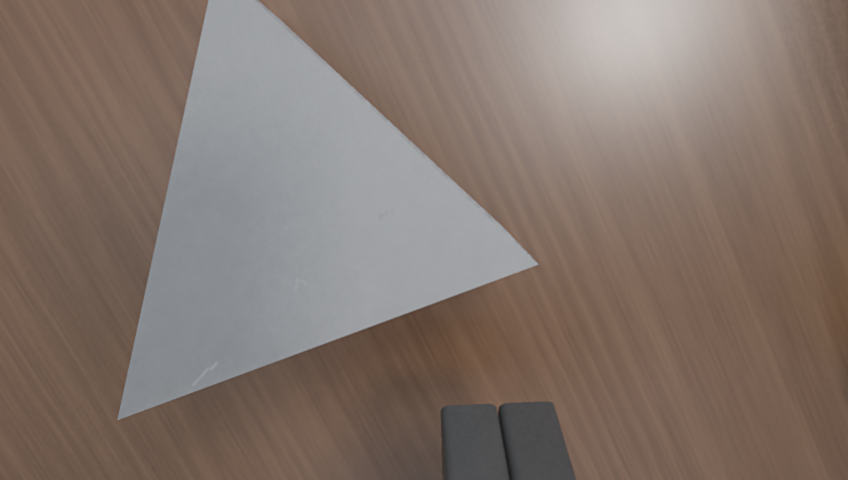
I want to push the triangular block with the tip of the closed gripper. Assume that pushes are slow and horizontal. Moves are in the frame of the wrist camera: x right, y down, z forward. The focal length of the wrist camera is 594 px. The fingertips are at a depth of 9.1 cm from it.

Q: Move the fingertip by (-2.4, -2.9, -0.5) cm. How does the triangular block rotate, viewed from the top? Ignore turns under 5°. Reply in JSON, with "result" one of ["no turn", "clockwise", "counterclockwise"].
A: {"result": "no turn"}

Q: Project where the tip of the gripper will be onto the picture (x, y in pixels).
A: (335, 262)
